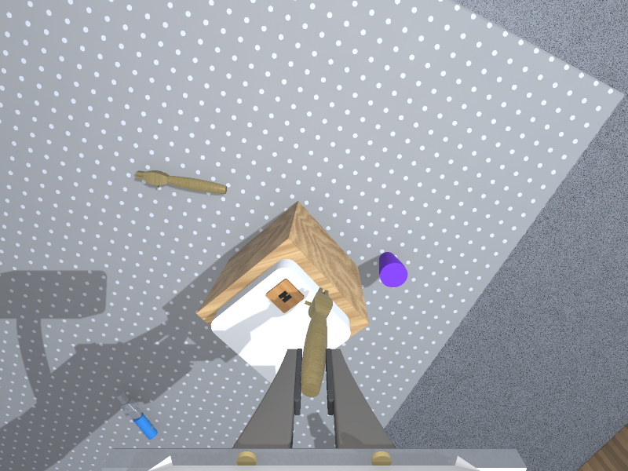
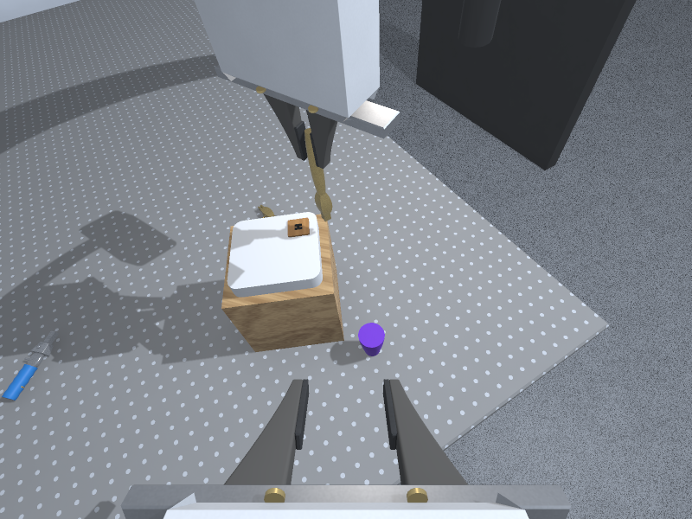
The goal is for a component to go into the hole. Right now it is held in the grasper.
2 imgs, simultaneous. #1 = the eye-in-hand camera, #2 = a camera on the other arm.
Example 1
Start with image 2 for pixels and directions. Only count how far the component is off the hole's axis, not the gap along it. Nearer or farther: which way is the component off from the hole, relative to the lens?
Nearer
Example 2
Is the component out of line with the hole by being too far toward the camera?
Yes
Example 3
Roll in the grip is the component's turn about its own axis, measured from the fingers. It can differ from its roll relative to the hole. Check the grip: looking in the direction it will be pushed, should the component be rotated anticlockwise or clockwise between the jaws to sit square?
It should be rotated anticlockwise between the jaws.
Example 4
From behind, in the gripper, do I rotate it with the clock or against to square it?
against
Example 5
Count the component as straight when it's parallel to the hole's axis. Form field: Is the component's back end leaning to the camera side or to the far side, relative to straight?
The back end leans 4° to the far side.
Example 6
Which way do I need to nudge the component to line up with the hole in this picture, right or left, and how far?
Left, 21.8 mm
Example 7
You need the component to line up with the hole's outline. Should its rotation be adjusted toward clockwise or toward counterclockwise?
It should be adjusted toward clockwise.
